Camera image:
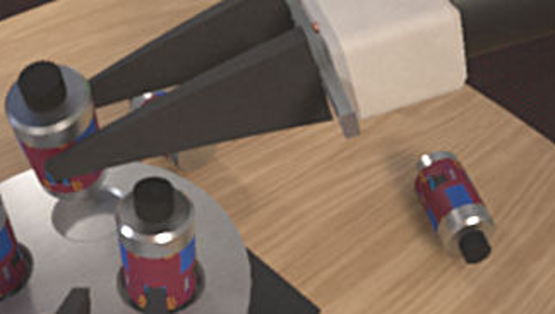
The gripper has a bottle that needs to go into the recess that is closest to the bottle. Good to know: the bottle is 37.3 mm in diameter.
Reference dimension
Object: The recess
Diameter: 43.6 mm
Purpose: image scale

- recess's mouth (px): (90,211)
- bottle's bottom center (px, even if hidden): (73,169)
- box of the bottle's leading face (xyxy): [42, 142, 105, 198]
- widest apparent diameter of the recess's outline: 73 px
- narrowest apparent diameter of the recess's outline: 51 px
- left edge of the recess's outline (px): (54,219)
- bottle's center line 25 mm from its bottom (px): (63,144)
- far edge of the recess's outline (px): (84,187)
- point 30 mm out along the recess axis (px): (82,174)
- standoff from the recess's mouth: 48.5 mm
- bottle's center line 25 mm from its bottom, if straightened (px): (65,131)
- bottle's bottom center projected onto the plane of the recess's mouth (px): (86,232)
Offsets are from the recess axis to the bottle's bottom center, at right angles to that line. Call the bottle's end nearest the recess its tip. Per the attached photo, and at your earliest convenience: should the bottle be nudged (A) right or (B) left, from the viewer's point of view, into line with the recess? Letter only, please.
A
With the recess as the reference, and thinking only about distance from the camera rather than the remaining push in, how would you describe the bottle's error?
Closer to the camera than the target
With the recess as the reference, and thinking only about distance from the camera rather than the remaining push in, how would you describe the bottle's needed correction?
Further from the camera
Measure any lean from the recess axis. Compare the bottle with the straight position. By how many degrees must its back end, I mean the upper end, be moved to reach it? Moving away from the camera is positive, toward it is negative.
+18°
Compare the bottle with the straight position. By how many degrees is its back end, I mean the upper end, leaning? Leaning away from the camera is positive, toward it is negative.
-18°
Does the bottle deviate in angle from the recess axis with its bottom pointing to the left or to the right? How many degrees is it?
4 deg right
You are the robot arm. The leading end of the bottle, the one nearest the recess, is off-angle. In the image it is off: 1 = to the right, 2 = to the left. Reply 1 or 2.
1
